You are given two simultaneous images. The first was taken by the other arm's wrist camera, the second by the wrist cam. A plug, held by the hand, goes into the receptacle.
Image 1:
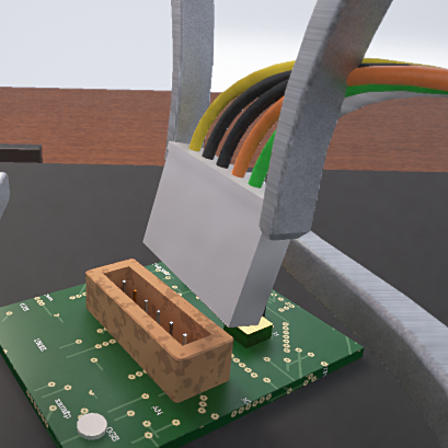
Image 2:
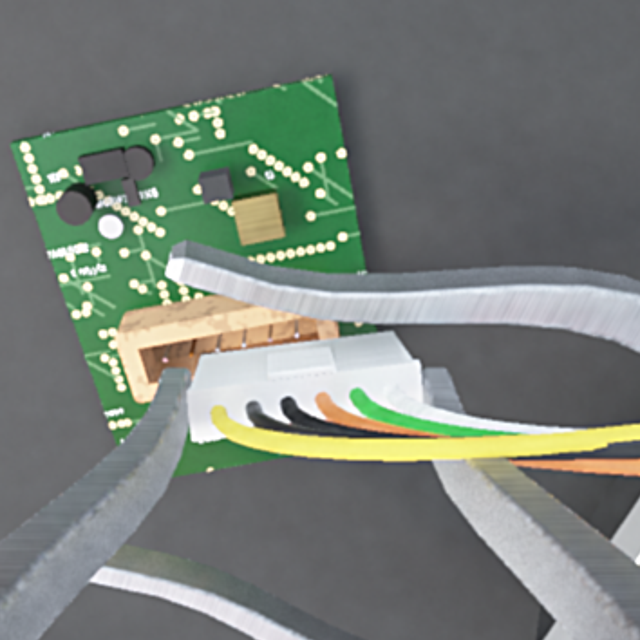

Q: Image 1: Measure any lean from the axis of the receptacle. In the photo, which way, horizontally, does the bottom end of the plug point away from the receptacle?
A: Left
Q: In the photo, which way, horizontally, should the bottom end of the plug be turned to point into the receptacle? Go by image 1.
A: Right
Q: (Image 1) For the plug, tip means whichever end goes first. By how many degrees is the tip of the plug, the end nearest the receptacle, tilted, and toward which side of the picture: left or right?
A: 12° to the left
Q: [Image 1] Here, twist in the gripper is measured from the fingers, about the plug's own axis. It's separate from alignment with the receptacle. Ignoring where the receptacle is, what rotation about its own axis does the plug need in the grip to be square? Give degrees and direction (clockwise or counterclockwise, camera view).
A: 7° clockwise
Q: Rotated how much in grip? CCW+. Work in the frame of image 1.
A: +7°
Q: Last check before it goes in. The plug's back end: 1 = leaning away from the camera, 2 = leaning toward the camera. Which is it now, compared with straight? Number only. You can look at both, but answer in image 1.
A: 1
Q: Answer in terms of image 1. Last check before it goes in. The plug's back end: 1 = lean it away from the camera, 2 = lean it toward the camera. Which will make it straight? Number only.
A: 2
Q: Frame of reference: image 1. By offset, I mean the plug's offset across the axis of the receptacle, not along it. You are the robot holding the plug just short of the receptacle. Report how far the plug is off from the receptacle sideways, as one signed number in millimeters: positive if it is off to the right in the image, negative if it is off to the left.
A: +10.4 mm
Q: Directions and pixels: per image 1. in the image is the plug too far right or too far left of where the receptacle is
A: too far right
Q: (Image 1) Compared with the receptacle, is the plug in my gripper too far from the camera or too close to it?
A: It's too close to the camera.
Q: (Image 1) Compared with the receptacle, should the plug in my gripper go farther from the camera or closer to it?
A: It should go farther from the camera.
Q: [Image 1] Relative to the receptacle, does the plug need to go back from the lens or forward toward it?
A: Back from the lens, 11.8 mm.
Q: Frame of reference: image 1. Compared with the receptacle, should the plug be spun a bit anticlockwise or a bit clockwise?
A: anticlockwise
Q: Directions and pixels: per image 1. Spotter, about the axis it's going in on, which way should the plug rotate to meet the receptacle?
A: Counterclockwise
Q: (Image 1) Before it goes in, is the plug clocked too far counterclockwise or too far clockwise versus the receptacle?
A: clockwise
